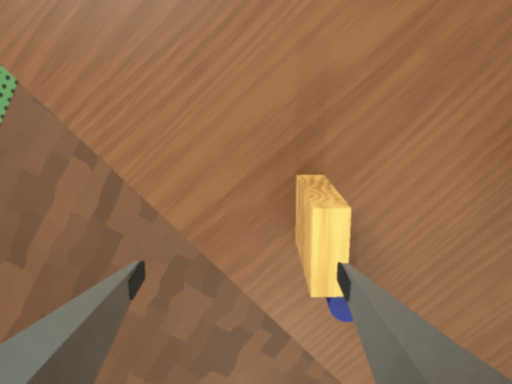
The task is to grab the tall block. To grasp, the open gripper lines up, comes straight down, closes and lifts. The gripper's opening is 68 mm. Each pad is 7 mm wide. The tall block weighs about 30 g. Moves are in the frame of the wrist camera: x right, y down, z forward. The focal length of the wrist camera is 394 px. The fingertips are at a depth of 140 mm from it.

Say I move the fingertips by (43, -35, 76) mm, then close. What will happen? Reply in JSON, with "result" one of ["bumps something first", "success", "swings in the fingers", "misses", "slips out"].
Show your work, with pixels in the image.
Open fingertips: (262, 177) and (386, 178)
Their height above the table: 23 mm
Way in: clear.
The fingers overlap it by 46 mm from their tips.
Width at the pads: 14 mm
Once gripped, the pads press on it head-on.
Weight: about 30 g
Center of mass: (318, 227), 21 mm horizontally from the middle of where it's gripped
The pads can hold that.
Answer: {"result": "success"}

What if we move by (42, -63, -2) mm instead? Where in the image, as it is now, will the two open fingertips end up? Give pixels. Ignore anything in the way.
(264, 88) and (458, 91)

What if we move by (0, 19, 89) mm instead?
(188, 271) and (305, 271)

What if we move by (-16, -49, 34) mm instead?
(129, 142) and (283, 144)
